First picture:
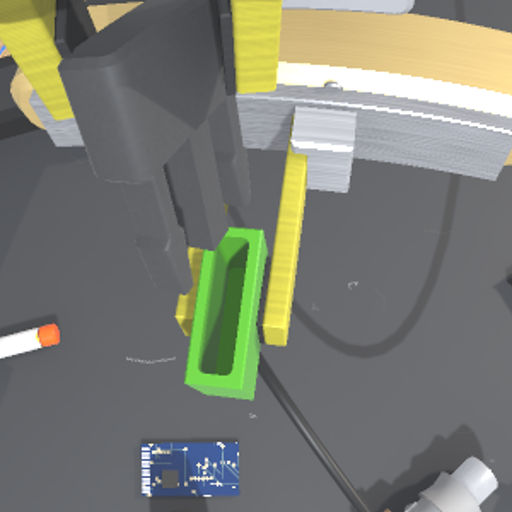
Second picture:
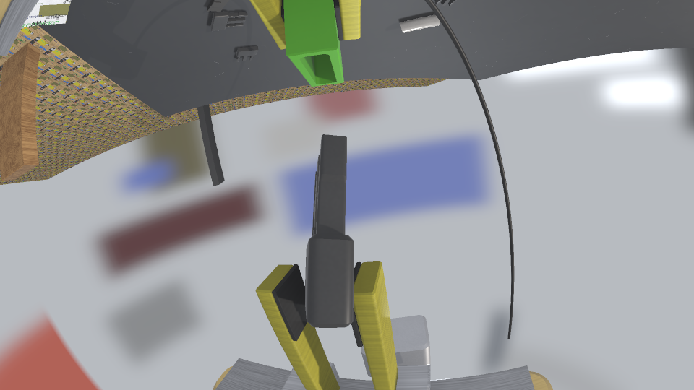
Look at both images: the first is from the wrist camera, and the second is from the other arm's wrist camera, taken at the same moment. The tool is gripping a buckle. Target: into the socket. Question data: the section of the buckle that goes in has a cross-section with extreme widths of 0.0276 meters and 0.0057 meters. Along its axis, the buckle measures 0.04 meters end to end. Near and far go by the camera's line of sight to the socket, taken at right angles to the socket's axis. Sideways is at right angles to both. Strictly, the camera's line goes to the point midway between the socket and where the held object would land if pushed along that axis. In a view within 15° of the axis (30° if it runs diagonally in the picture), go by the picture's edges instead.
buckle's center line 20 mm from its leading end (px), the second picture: [325, 233]
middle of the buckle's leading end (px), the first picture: [206, 239]
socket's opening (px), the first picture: [223, 303]

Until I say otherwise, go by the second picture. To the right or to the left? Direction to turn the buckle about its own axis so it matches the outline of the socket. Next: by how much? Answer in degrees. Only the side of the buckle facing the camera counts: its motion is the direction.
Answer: 13 degrees left

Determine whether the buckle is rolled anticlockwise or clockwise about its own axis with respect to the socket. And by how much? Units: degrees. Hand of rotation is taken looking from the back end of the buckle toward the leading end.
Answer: 13 degrees clockwise
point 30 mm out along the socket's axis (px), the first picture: [196, 257]
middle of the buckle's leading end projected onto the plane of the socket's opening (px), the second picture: [319, 67]
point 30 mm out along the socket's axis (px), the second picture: [331, 173]
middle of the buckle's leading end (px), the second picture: [328, 158]

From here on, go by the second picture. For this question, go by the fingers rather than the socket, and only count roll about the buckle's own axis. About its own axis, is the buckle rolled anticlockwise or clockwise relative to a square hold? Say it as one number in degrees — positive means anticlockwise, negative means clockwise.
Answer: -28

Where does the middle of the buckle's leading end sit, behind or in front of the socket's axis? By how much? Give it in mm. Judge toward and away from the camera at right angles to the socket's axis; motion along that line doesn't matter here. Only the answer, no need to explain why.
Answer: 4.6 mm in front
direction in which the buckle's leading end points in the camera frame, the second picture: [0.02, -0.96, 0.29]
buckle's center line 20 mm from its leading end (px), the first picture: [182, 135]
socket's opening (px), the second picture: [321, 72]

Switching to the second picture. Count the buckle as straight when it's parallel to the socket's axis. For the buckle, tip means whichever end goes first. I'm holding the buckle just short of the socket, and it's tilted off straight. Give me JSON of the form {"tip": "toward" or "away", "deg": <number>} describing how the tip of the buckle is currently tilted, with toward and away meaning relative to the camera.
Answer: {"tip": "away", "deg": 28}

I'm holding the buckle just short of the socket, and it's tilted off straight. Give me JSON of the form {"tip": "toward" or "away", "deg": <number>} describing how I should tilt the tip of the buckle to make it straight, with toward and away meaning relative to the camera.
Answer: {"tip": "toward", "deg": 28}
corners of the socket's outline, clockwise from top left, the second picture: [298, 57], [328, 53], [337, 82], [316, 84]
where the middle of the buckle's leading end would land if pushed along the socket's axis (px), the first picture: [226, 282]

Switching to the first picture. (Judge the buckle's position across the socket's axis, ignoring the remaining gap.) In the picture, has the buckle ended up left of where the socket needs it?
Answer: No

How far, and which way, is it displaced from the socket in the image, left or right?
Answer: 2.6 mm right
